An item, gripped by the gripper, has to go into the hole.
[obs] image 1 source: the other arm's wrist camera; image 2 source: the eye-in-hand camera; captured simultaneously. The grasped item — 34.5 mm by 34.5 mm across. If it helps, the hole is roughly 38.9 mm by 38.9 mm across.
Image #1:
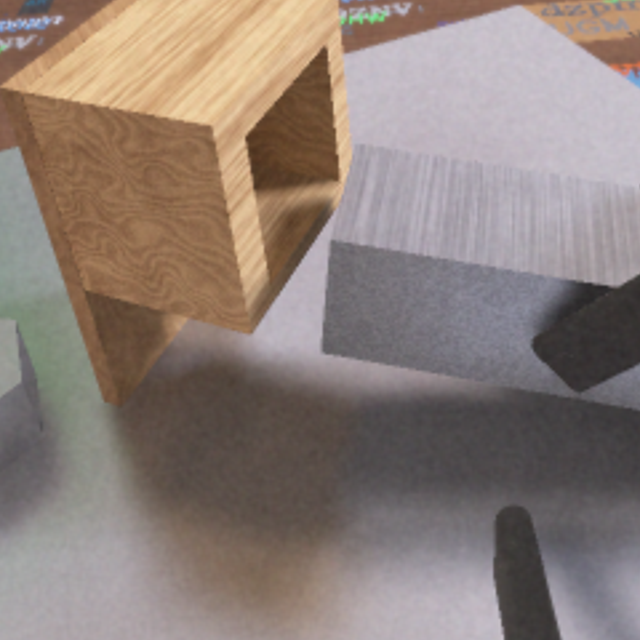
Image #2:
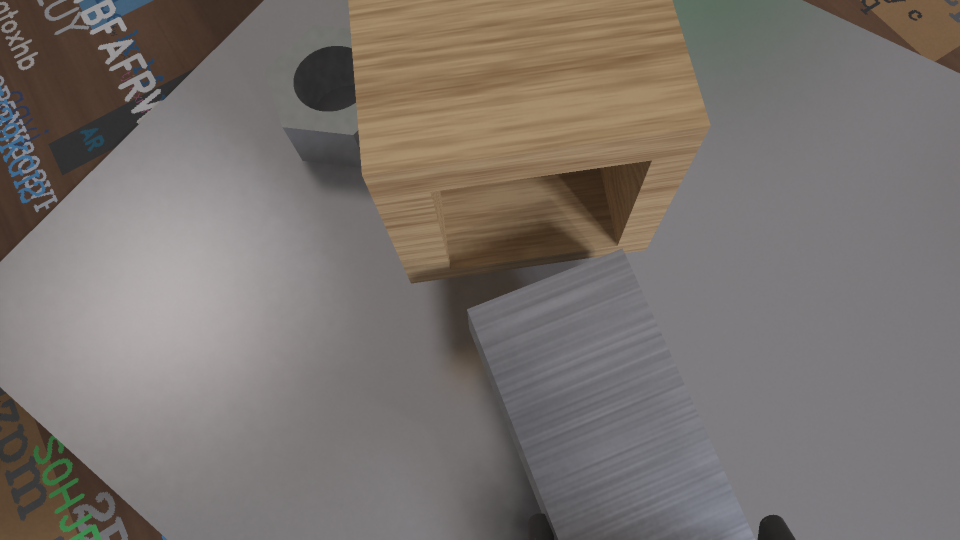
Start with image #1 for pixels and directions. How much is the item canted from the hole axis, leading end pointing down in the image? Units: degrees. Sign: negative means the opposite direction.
2
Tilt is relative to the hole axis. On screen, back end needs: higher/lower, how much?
Lower, 2°
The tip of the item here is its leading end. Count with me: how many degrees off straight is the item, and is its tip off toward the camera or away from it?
16 degrees, toward the camera.
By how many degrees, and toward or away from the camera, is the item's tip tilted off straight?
16 degrees, toward the camera.
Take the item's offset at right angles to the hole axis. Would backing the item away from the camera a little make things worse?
Yes
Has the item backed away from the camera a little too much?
Yes
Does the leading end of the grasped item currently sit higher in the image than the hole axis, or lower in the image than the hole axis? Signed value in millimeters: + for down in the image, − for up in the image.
17
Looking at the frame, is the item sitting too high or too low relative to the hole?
Too low
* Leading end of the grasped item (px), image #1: (338, 246)
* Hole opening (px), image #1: (298, 162)
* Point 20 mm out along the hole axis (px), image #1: (383, 177)
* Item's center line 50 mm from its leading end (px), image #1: (557, 282)
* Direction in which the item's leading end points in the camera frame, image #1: [-0.98, -0.15, 0.10]
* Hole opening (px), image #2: (537, 222)
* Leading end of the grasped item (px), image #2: (537, 293)
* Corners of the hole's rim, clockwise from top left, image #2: (430, 191), (652, 160), (617, 245), (450, 269)
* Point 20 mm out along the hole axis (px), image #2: (554, 316)
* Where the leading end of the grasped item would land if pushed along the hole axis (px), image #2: (532, 262)
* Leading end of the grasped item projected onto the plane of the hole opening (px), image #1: (308, 239)
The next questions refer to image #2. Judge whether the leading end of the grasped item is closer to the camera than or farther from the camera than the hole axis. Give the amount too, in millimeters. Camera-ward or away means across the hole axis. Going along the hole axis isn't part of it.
Farther, 22 mm
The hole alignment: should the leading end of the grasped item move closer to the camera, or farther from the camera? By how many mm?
Closer, 22 mm
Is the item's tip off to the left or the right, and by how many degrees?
The left, 13°
